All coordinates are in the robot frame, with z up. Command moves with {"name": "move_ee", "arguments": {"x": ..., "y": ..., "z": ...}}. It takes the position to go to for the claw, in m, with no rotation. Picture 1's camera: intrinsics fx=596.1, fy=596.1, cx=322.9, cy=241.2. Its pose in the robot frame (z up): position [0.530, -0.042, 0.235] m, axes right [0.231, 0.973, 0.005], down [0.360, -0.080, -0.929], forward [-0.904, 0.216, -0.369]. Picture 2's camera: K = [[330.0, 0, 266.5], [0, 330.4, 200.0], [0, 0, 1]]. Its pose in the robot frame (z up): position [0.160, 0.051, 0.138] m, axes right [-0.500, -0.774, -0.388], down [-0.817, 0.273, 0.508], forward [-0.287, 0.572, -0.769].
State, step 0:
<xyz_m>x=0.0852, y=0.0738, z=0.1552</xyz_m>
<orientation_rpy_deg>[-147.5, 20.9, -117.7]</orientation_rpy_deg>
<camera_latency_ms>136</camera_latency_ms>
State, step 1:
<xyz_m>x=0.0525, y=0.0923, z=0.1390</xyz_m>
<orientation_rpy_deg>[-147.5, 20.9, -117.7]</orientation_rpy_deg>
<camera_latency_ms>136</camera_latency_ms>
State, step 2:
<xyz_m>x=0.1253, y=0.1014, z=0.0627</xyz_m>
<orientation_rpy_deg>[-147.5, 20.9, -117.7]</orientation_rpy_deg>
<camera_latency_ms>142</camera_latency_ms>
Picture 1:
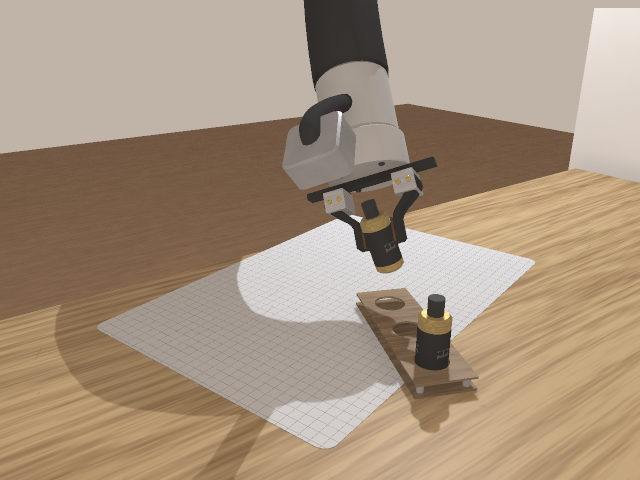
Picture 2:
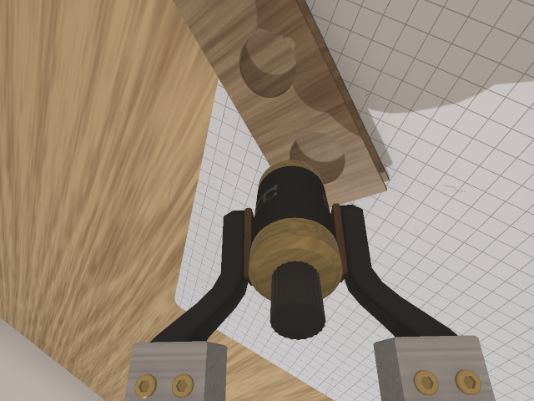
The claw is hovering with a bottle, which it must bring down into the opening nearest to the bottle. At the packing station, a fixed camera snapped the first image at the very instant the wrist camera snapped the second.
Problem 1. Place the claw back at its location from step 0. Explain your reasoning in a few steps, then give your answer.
Now at x=0.1253, y=0.1014, z=0.0627
Move by x=-0.0401, y=-0.0276, z=0.0925
x: 0.1253 - 0.0401 = 0.0852
y: 0.1014 - 0.0276 = 0.0738
z: 0.0627 + 0.0925 = 0.1552
Answer: {"name": "move_ee", "arguments": {"x": 0.0852, "y": 0.0738, "z": 0.1552}}
